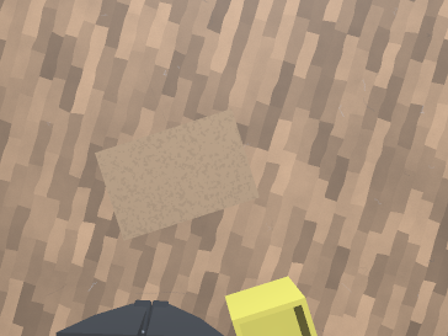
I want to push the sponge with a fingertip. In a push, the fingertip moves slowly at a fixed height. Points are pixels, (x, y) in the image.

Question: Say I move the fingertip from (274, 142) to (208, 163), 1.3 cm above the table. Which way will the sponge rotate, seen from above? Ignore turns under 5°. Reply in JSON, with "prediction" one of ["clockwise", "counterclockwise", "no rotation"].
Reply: {"prediction": "no rotation"}
